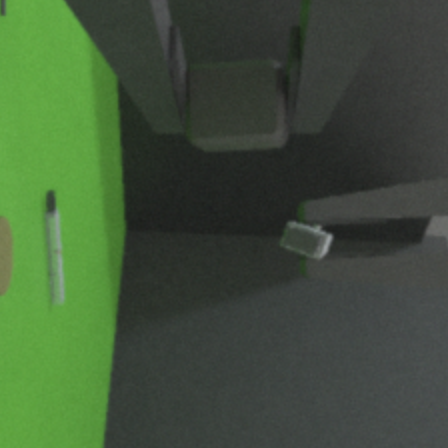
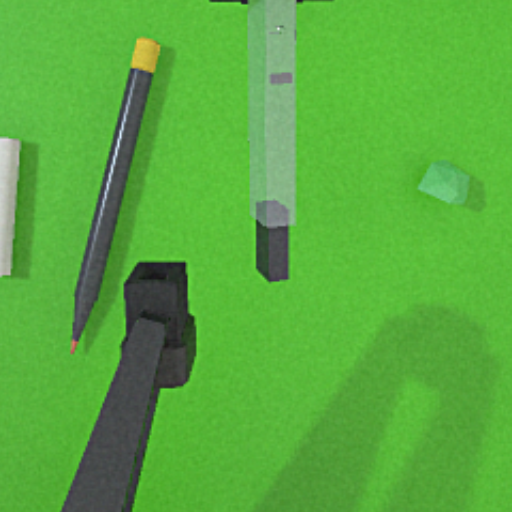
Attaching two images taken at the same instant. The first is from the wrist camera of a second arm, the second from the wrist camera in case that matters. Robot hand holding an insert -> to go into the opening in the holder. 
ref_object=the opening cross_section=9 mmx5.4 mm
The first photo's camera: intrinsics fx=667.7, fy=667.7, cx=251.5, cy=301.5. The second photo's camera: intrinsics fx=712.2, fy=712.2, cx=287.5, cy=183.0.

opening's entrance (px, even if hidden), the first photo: (248, 122)
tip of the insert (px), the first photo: (301, 241)
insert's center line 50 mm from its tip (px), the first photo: (311, 239)
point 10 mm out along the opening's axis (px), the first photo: (254, 129)
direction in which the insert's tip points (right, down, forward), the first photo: [-0.13, 0.10, -0.99]
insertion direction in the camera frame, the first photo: [-0.12, 0.11, -0.99]
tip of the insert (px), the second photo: (272, 275)
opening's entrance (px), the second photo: (156, 271)
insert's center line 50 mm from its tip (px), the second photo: (271, 28)
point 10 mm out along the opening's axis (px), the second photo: (154, 228)
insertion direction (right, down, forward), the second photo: [0.01, 0.98, 0.21]
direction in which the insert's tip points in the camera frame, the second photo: [0.00, 0.97, 0.23]
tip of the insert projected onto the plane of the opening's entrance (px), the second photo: (272, 287)
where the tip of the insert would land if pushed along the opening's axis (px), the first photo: (300, 241)
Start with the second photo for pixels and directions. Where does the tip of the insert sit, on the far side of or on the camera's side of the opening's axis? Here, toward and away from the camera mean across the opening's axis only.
camera's side
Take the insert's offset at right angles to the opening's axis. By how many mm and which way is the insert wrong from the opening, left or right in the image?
25 mm right
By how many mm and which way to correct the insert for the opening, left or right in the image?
25 mm left
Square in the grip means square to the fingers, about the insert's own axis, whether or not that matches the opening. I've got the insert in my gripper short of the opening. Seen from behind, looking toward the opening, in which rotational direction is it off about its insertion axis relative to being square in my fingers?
Counter-clockwise
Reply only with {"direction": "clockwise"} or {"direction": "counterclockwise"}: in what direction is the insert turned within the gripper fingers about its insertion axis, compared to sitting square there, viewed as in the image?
{"direction": "counterclockwise"}
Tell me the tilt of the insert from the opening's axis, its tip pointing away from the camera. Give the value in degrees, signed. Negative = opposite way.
+1
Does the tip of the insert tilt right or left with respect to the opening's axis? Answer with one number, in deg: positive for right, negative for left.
0
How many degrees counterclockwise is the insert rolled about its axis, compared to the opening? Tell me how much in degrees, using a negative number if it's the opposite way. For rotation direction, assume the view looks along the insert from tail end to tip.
+22
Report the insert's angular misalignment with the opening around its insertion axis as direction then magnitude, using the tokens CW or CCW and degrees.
CCW 22
